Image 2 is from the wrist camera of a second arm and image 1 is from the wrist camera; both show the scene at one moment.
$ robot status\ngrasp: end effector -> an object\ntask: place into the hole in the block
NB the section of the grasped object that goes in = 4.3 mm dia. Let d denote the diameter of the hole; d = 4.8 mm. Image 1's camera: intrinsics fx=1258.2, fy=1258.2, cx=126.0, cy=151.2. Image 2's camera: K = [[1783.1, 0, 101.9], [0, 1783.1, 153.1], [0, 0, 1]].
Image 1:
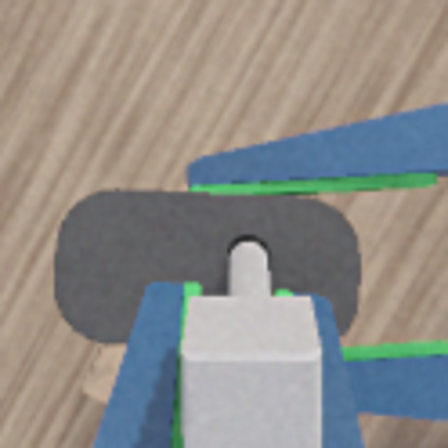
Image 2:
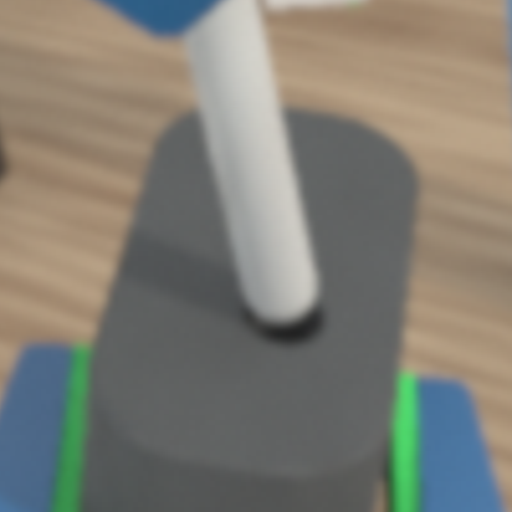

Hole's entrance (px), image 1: (248, 257)
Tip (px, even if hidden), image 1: (248, 256)
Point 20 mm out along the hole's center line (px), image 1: (252, 248)
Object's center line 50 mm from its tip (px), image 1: (252, 410)
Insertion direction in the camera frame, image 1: [0.07, 0.13, 0.99]
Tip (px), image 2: (285, 312)
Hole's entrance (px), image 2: (283, 315)
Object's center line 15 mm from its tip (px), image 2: (239, 108)
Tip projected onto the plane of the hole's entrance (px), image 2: (285, 315)
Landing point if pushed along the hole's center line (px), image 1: (248, 256)
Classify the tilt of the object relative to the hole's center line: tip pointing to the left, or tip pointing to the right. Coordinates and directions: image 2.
Right
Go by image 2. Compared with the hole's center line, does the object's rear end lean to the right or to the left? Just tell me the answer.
Left
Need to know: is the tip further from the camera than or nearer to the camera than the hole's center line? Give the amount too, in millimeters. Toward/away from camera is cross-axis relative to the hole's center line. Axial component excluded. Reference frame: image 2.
0 mm
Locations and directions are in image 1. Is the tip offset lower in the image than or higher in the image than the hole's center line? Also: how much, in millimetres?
0 mm
